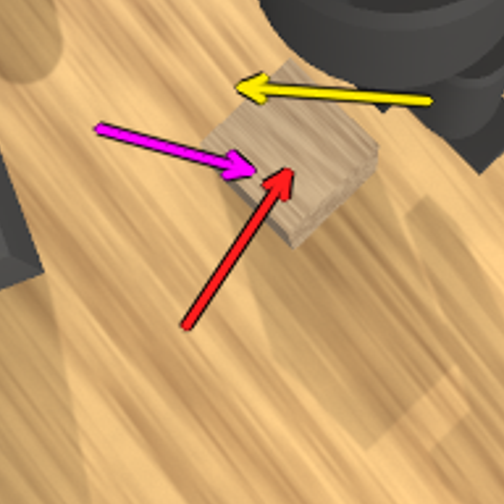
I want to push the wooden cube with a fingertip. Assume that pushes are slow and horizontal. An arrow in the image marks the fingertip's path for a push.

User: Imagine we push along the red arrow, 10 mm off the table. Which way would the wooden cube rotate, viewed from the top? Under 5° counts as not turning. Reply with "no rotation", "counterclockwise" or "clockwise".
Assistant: no rotation
